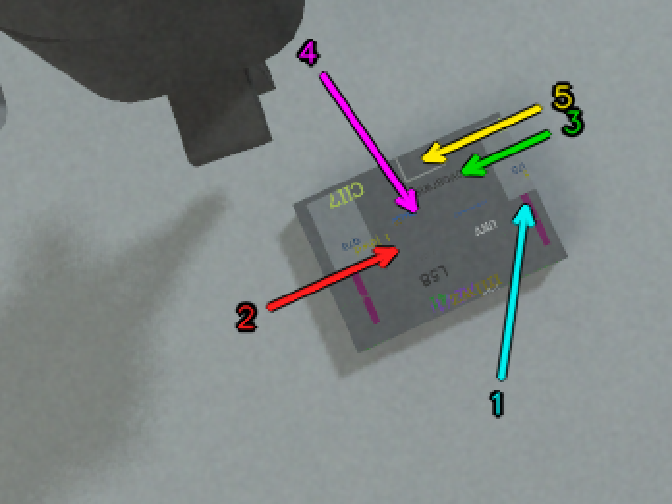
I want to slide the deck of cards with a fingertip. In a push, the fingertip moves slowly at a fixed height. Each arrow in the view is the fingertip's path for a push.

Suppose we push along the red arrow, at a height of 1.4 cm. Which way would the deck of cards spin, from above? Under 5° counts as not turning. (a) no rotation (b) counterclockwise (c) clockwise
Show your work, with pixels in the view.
The push goes from (270, 307) to (393, 251).
In the view, it goes mostly right.
The center of mass is at (429, 233).
The push's line passes through the center of mass.
Pushing right, through the center of mass, slides it with almost no turn.
Answer: a
